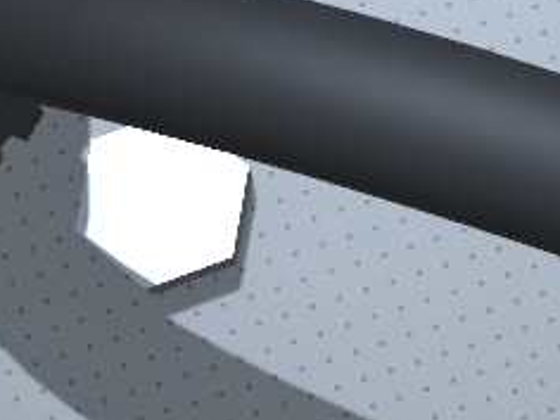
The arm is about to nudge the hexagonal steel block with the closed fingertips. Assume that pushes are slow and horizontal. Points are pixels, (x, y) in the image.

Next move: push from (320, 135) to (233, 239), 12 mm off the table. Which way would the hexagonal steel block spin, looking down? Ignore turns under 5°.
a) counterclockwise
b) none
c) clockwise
c
